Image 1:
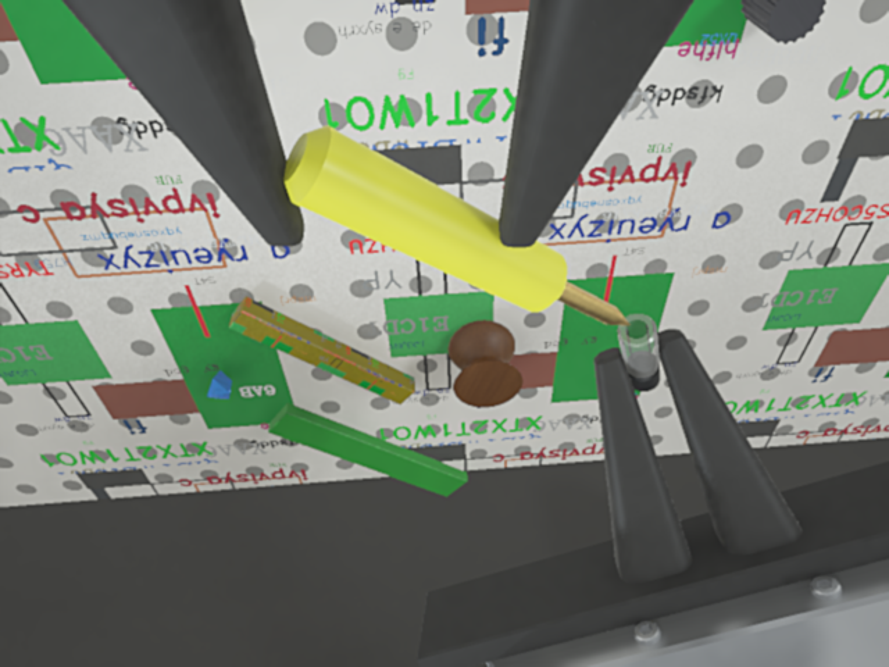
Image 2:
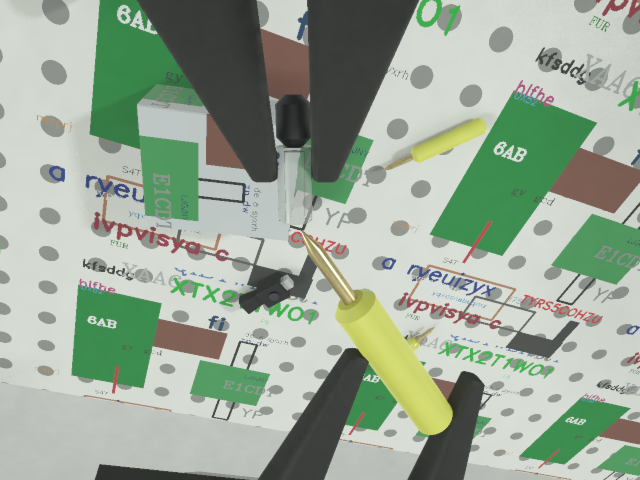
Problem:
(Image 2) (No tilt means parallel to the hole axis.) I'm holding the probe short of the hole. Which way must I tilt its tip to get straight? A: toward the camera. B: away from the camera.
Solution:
B
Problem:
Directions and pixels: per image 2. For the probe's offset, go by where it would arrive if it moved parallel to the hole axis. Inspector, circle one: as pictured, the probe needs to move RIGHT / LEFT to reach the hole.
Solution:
Left
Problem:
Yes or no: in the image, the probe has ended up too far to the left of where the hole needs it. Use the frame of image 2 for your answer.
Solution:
No
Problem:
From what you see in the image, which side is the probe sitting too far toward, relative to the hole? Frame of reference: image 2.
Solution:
The right
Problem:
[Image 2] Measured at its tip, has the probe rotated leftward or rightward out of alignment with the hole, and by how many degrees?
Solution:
Leftward, 32.2°
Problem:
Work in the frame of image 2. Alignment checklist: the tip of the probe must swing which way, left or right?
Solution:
right
